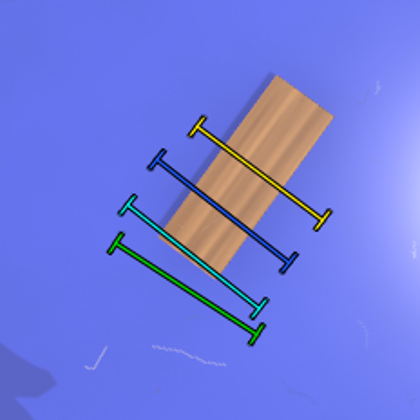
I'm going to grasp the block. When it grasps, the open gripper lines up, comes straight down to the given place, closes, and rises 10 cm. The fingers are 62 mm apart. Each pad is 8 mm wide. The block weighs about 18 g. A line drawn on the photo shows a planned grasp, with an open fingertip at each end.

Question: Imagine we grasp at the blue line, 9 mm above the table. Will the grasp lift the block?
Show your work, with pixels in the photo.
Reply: Open fingertips: (156, 159) and (288, 262)
Way in: clear.
The fingers overlap it by 7 mm from their tips.
Width at the pads: 25 mm
Once gripped, the pads press on it head-on.
Weight: about 18 g
Center of mass: (248, 175), 16 mm horizontally from the middle of where it's gripped
The pads can hold that.
Answer: Yes.
